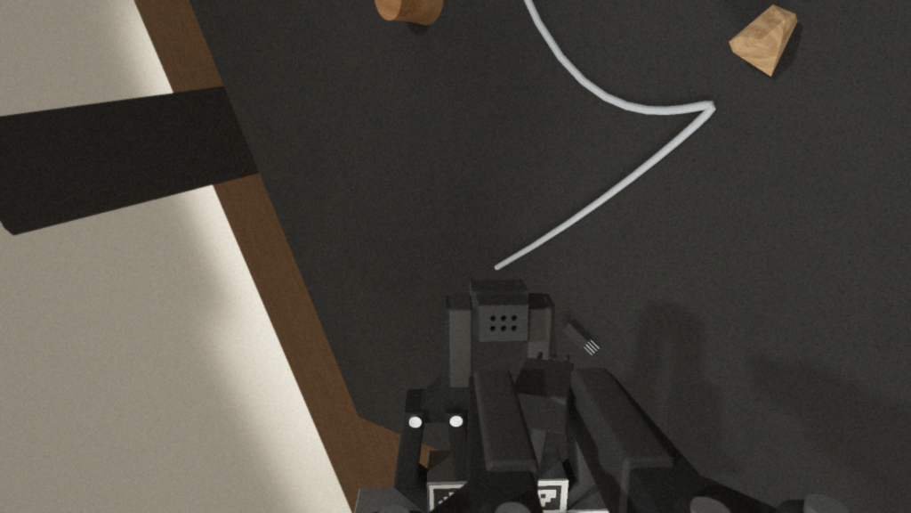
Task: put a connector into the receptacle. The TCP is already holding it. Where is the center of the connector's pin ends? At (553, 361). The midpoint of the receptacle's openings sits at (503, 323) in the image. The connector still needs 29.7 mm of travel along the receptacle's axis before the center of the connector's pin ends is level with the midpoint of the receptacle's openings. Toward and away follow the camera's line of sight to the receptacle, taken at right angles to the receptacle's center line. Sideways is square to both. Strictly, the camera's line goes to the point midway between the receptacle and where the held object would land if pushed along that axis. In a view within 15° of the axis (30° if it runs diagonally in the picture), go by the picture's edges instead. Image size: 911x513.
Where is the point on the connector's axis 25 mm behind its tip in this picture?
(540, 403)

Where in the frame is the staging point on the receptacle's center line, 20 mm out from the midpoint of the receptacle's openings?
(512, 348)

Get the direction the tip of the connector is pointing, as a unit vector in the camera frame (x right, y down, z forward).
[0.31, -0.15, 0.94]

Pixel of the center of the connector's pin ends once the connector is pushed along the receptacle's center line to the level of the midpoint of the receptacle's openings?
(532, 321)

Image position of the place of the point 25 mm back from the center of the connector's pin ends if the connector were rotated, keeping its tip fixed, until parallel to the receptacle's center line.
(580, 413)

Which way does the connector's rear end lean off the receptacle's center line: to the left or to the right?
Left

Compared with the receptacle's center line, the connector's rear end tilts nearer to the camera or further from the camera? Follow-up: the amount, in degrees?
Nearer, 12 degrees

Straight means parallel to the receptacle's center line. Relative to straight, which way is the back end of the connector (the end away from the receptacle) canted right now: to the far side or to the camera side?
Camera side

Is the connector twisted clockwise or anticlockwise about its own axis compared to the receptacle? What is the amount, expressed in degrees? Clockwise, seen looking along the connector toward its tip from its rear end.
0 degrees

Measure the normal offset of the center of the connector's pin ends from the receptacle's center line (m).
0.010 m
